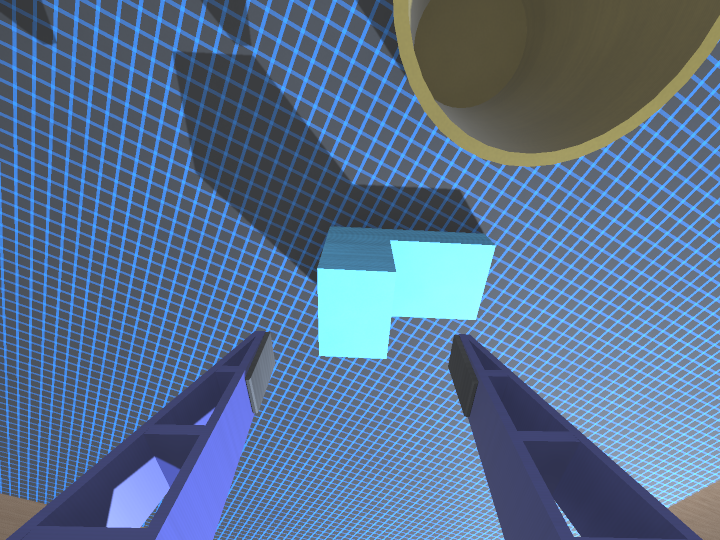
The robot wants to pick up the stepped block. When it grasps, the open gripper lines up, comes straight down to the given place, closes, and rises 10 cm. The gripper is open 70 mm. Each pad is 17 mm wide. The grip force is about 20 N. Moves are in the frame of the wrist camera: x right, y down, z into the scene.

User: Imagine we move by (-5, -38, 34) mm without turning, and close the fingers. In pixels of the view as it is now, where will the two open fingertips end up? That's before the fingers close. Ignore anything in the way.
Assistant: (281, 256) and (420, 258)

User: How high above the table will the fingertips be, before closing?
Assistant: 29 mm

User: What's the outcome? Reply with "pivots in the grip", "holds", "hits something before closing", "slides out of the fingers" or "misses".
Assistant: holds

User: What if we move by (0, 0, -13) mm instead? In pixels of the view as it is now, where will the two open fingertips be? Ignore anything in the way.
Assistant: (262, 357) and (461, 360)

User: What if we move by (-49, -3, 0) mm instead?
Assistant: (148, 341) and (324, 343)

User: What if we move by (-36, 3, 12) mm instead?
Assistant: (199, 348) and (359, 351)

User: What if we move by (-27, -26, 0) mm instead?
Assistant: (205, 281) and (382, 284)

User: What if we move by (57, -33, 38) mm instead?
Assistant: (403, 266) and (538, 267)

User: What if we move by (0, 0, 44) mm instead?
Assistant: (296, 327) and (426, 329)
